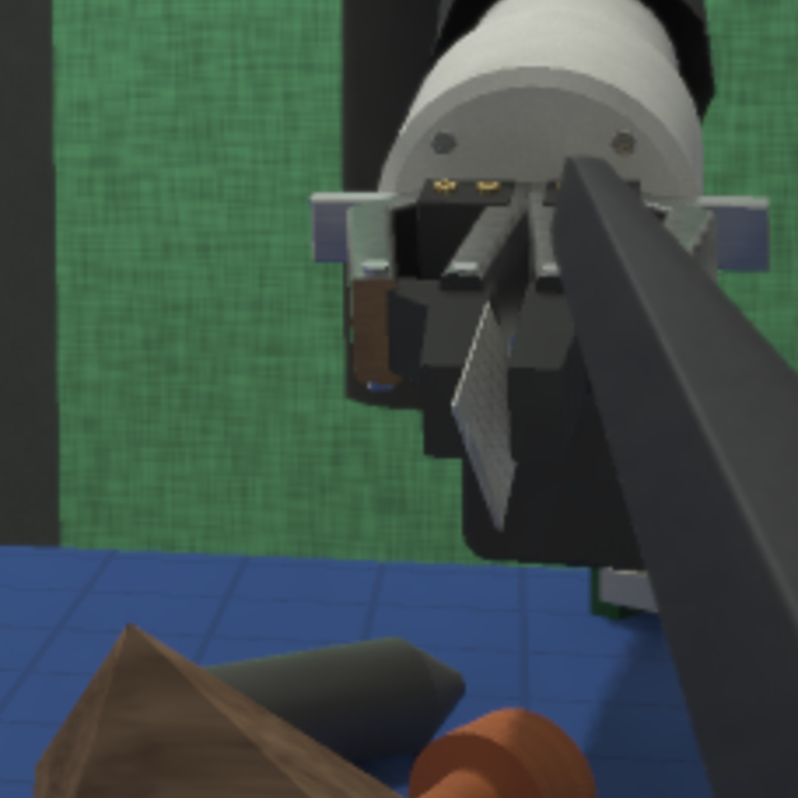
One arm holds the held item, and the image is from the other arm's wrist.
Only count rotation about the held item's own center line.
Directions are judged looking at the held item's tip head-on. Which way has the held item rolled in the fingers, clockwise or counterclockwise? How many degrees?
18 deg counterclockwise

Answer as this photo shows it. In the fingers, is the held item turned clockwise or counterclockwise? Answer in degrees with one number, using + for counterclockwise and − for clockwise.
18

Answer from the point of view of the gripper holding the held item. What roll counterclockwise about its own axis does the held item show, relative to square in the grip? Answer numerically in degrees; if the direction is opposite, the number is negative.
-18

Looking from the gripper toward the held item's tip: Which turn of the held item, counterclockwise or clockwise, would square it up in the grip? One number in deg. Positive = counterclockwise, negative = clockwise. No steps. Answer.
18
